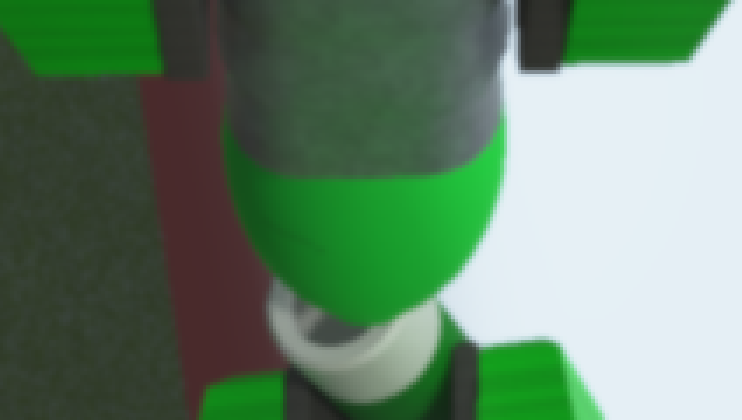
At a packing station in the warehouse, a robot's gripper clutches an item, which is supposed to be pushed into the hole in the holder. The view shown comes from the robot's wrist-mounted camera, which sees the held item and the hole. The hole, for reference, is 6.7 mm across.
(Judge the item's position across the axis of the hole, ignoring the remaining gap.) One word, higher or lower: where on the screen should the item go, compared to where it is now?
higher

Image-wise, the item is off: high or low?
Low

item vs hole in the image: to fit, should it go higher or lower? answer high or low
high

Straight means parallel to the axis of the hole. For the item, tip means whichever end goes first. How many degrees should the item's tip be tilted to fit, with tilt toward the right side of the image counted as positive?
18°

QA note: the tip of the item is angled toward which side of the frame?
Left

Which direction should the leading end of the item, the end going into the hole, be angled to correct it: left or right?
right

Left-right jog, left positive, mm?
3.4 mm

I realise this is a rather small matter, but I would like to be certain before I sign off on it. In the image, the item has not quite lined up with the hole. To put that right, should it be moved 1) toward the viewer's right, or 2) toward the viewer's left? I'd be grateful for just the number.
2
